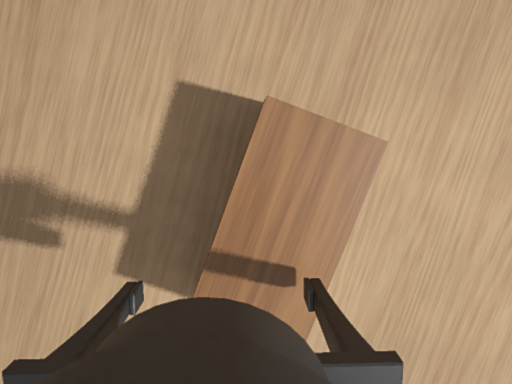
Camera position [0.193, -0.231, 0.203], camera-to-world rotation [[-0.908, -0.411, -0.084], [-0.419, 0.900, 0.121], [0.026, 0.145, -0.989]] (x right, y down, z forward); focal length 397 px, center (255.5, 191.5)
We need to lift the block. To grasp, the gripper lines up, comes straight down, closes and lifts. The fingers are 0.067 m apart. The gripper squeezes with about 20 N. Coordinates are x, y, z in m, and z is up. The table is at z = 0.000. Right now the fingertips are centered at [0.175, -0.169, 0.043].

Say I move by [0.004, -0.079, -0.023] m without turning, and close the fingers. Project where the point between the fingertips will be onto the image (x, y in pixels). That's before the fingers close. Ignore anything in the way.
[289, 114]

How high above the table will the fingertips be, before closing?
0.021 m

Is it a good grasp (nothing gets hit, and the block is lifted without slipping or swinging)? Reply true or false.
false

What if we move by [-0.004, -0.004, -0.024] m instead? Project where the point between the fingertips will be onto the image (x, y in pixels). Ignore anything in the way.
[236, 265]

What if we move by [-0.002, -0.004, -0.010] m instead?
[233, 273]

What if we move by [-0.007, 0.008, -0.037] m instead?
[234, 279]

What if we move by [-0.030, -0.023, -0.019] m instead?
[304, 256]

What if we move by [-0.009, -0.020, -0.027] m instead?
[261, 238]

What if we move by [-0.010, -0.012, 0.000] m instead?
[258, 272]
